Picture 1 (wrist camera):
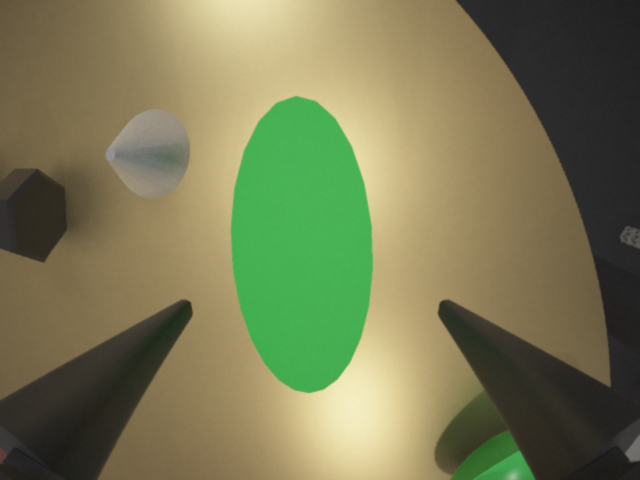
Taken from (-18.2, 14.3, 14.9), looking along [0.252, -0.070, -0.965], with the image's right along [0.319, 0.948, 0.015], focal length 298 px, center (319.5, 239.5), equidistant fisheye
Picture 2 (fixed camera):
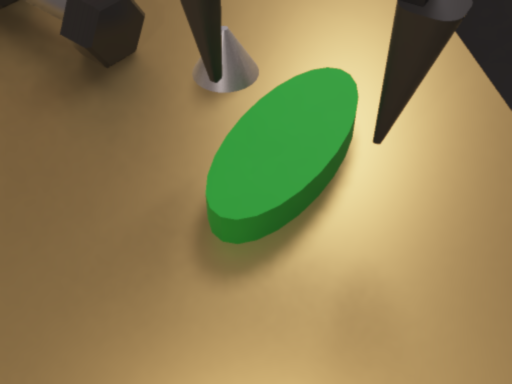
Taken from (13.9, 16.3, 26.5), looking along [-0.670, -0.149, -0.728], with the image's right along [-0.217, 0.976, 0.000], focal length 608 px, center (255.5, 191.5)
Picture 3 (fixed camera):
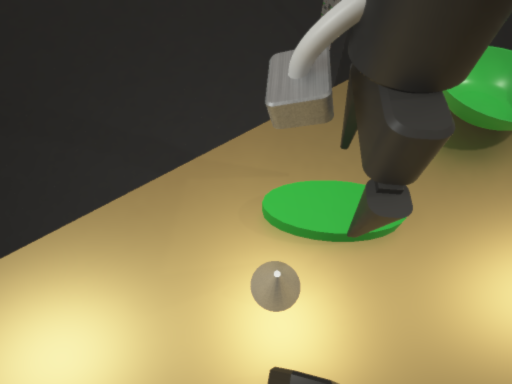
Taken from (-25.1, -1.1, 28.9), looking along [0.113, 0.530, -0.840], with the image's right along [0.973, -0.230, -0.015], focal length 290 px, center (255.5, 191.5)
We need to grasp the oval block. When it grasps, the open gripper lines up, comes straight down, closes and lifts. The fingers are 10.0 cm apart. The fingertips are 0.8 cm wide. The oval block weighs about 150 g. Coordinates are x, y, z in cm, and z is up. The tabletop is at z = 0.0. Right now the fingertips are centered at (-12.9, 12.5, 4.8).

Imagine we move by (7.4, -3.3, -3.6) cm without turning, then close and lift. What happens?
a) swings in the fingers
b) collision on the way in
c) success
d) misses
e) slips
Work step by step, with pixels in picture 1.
Open fingertips: (225, 390) and (382, 392)
Their height above the table: 1.2 cm
Way in: clear.
Between the pads: nothing. They close 0.7 cm to the side of it.
Answer: d
